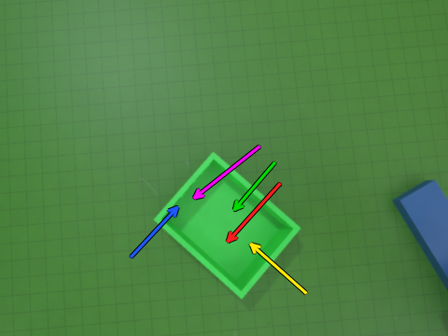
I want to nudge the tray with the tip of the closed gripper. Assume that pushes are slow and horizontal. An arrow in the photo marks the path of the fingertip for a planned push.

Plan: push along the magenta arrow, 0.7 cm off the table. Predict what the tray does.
It slides, and turns counterclockwise by about 45° (seen from above).
